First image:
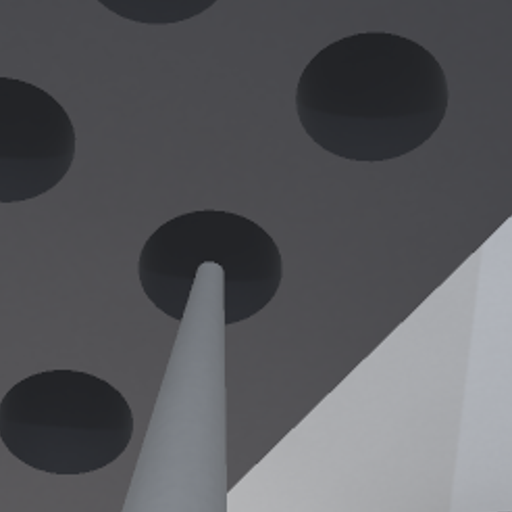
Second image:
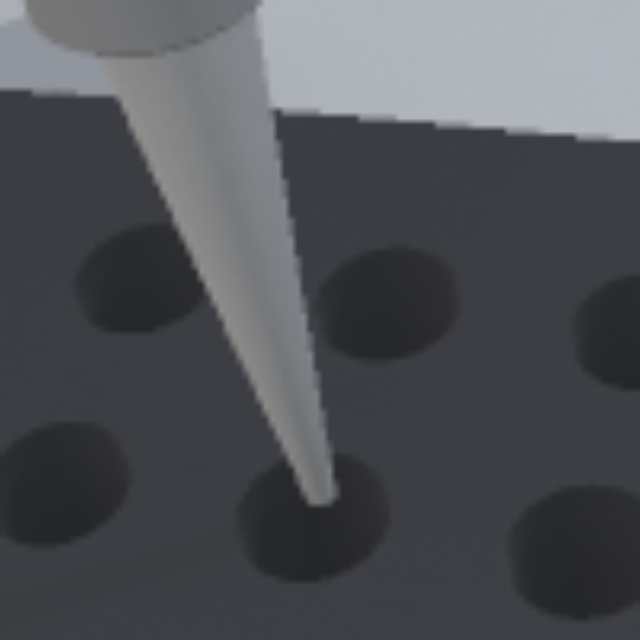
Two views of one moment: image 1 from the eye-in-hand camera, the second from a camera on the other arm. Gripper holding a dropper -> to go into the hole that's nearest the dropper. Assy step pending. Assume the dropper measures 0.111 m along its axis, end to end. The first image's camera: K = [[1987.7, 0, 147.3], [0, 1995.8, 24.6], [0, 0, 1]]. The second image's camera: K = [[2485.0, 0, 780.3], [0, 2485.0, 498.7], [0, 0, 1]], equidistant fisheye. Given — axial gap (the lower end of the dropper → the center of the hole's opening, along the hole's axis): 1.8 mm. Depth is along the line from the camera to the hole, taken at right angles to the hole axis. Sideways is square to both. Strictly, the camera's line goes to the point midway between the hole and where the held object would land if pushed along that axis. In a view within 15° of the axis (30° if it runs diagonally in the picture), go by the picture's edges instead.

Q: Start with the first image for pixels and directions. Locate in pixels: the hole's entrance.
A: [210, 269]

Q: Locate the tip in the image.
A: [210, 272]

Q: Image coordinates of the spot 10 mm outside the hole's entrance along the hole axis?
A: [210, 352]

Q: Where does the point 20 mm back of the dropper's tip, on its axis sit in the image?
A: [184, 451]

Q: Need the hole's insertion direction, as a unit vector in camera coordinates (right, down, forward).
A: [0.03, -0.50, 0.86]

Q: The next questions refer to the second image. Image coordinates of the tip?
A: [321, 494]

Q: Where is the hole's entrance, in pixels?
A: [312, 516]

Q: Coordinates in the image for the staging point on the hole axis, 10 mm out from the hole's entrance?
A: [284, 427]

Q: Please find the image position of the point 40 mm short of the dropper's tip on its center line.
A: [180, 41]

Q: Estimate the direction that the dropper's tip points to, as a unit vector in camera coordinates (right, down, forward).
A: [0.08, 0.66, 0.75]

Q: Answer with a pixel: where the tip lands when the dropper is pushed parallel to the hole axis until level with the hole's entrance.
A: [326, 510]

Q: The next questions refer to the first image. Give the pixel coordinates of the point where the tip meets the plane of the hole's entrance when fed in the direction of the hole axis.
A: [210, 258]

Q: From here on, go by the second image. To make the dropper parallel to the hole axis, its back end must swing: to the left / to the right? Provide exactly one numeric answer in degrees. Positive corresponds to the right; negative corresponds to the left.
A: 1

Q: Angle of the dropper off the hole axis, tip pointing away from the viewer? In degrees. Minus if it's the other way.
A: -5

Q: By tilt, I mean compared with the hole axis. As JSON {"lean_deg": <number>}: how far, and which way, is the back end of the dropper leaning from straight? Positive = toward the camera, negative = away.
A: {"lean_deg": -5}
